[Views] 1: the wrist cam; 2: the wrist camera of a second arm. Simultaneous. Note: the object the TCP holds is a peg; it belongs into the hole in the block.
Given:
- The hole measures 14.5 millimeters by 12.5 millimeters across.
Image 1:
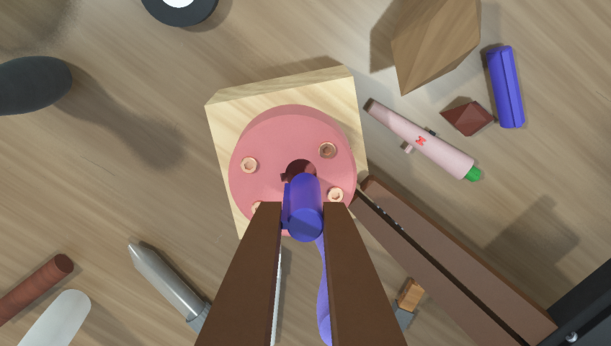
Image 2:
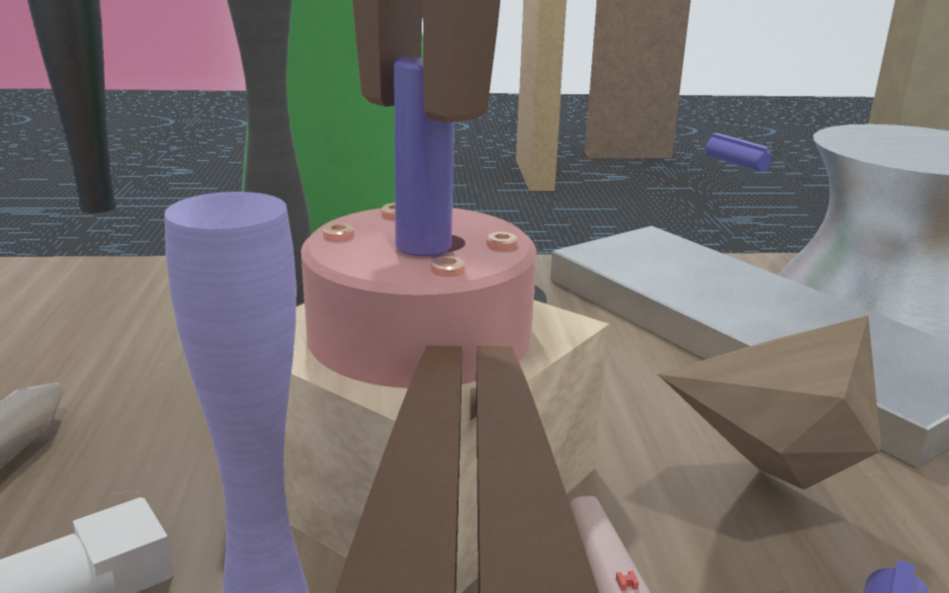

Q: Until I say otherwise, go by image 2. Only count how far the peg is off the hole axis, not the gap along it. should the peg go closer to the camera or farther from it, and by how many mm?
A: farther from the camera, 4.5 mm

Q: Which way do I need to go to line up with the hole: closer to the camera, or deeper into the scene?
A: Deeper into the scene.

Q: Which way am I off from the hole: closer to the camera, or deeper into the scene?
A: Closer to the camera.

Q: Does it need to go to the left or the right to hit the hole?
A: right

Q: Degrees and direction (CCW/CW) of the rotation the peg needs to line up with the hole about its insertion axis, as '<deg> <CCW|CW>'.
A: 12 CCW

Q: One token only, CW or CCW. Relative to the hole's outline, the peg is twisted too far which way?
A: CW

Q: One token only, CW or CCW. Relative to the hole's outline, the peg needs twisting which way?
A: CCW
